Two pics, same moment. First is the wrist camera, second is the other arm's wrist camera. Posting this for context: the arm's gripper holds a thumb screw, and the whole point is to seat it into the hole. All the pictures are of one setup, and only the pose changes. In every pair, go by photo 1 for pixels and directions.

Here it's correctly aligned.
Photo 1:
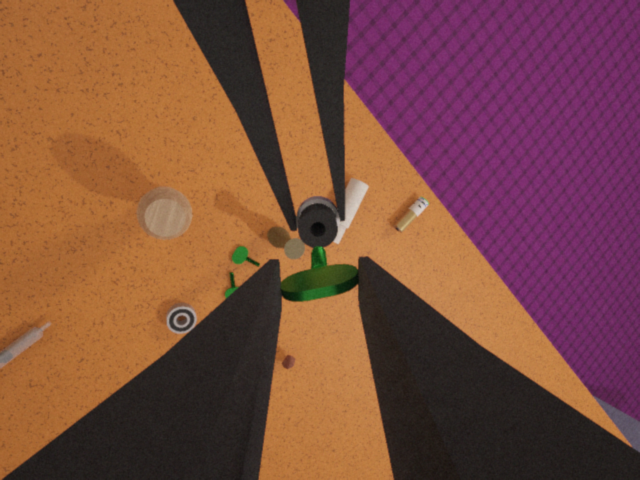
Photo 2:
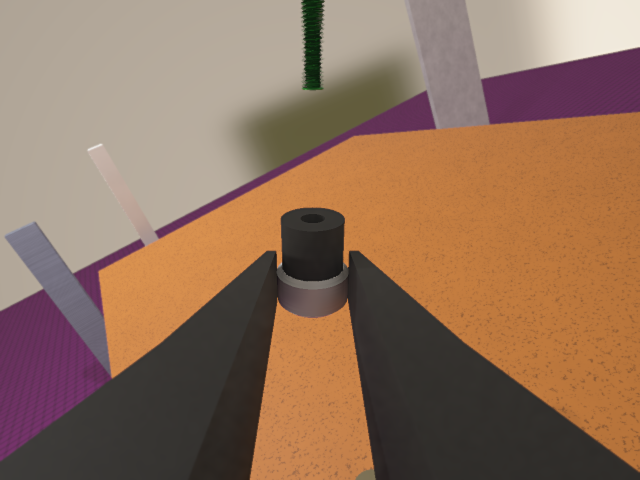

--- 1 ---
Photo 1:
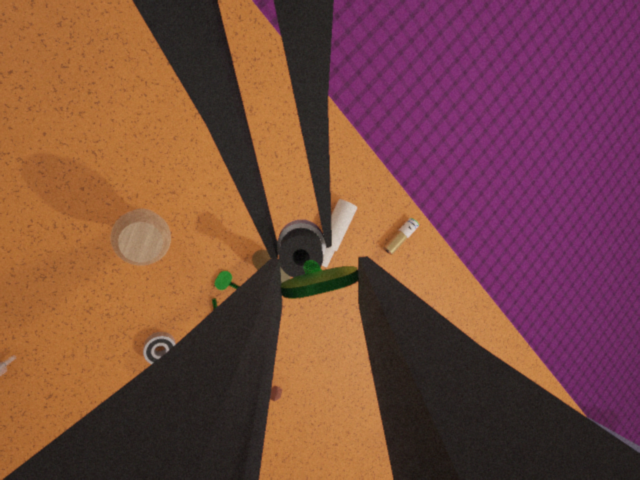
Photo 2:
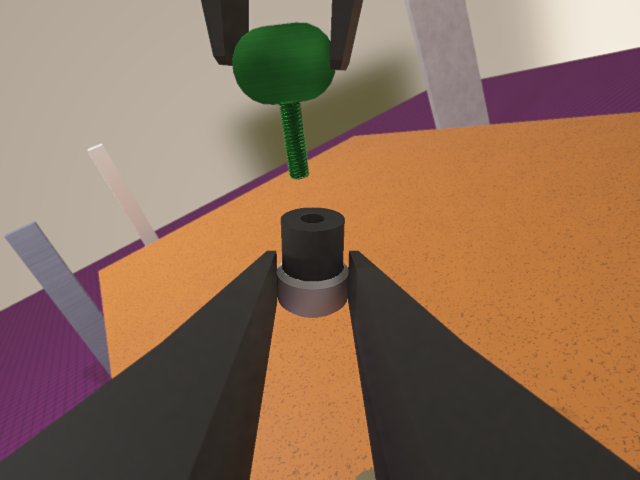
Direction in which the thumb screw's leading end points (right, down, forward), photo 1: [-0.10, -0.09, 0.99]
